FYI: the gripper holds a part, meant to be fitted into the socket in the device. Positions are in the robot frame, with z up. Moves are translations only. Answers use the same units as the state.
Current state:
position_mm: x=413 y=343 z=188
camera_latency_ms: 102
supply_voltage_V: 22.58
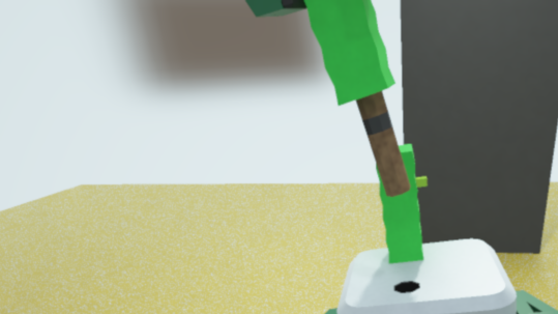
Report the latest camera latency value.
102 ms
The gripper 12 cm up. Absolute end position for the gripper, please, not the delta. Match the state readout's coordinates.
x=413 y=343 z=308
